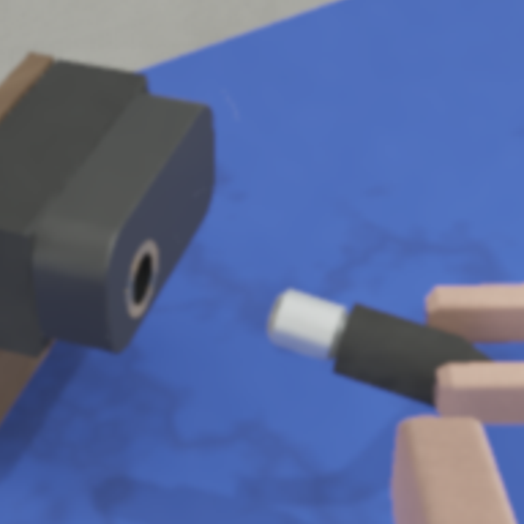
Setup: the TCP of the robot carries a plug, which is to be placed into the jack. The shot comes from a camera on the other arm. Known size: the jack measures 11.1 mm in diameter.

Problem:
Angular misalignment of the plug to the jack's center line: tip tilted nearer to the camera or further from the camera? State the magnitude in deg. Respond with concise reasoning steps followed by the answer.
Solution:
If it were straight, the plug would be seen about 77° from end-on
It's seen about 81° from end-on
Its tail end leans 81 - 77 = 4° further from the camera, so its tip points nearer to the camera
Answer: 4° nearer
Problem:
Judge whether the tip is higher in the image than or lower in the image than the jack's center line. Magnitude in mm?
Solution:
1.2 mm lower
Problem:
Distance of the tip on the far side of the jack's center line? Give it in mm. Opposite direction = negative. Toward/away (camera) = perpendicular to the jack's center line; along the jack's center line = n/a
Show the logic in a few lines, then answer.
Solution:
Tip at [273, 314], jack at [142, 278]
Gap along the axis ≈ 29.9 mm
Pushed straight in, it lands at [127, 282]
Its miss has a component of 13.6 px nearer to the camera
Scale that way ≈ 1.66 px/mm
Offset = 13.6 / 1.66 = 8.2 mm
Answer: -8.2
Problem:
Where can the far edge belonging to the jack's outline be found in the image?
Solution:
[151, 280]
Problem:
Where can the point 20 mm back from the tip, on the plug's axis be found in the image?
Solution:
[374, 347]
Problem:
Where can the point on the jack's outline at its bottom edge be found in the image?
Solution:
[136, 306]
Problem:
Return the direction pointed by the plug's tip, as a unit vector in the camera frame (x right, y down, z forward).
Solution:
[-0.93, -0.29, 0.21]
